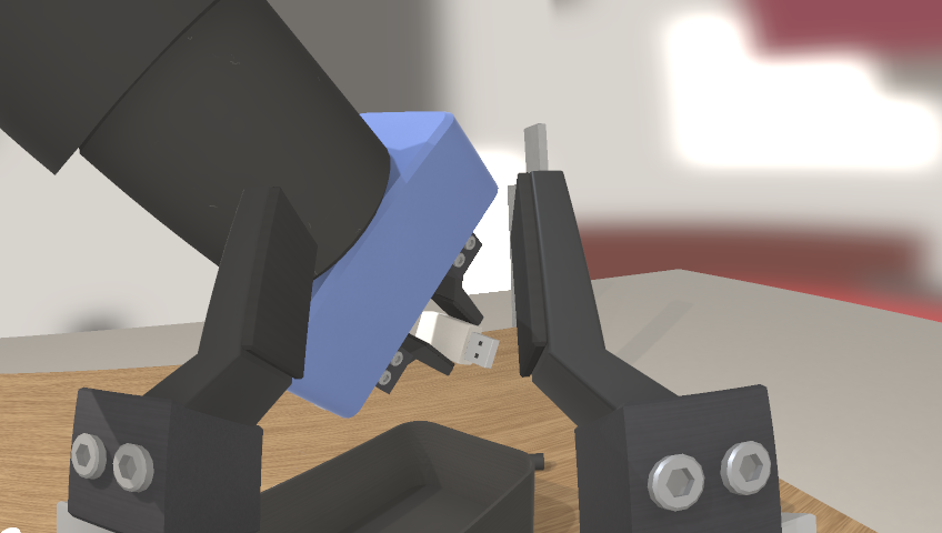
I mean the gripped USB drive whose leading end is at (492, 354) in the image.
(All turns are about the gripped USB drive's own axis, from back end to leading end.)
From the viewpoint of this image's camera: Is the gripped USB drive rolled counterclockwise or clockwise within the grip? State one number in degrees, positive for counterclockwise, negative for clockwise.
20
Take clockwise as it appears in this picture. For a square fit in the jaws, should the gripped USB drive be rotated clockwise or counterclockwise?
clockwise
